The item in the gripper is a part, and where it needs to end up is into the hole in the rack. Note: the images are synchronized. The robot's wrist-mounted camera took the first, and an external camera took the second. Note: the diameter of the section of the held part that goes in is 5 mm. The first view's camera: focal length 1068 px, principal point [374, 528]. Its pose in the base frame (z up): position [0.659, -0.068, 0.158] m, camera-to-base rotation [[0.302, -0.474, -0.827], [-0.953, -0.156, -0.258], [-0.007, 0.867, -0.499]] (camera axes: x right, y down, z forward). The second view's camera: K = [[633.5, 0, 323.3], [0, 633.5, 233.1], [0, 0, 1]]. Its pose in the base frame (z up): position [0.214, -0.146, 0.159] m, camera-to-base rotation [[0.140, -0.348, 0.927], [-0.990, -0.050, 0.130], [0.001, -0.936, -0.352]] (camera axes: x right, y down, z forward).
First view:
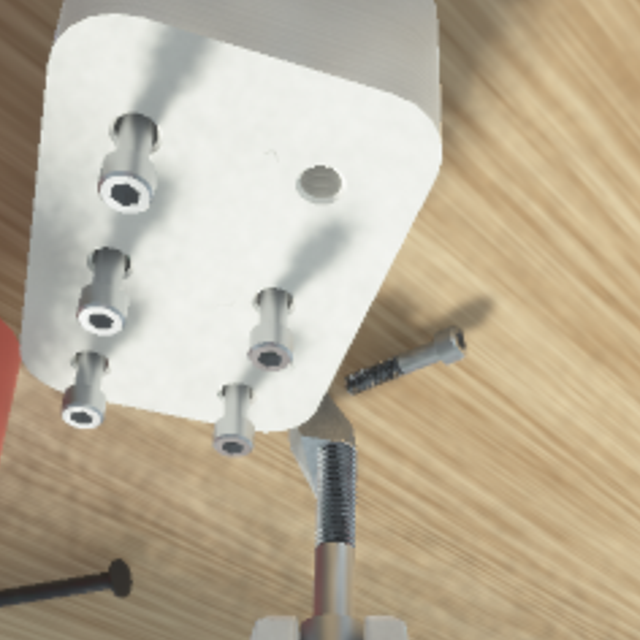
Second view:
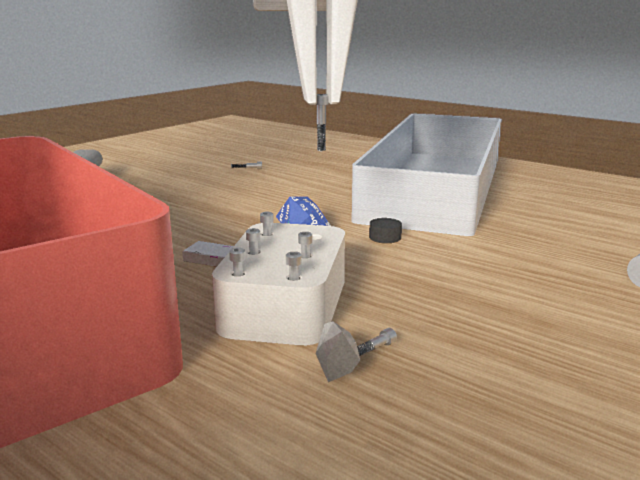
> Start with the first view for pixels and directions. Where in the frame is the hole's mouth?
[321, 185]

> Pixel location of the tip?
[337, 450]

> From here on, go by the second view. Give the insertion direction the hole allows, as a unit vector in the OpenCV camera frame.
[0.00, 0.94, 0.35]

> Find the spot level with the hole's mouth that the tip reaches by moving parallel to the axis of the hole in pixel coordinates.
[321, 235]

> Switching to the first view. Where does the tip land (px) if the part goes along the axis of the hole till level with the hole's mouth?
[345, 179]

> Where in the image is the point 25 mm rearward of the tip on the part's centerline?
[332, 628]

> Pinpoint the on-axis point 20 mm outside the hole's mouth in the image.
[316, 283]

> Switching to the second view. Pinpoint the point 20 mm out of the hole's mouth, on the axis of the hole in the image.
[315, 203]

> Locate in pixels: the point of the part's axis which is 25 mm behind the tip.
[321, 104]

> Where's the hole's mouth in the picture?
[315, 236]

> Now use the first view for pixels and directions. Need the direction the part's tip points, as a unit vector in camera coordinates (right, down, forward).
[0.01, -0.87, 0.50]

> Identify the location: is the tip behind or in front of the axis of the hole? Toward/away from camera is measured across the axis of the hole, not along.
In front

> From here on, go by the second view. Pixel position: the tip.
[321, 150]
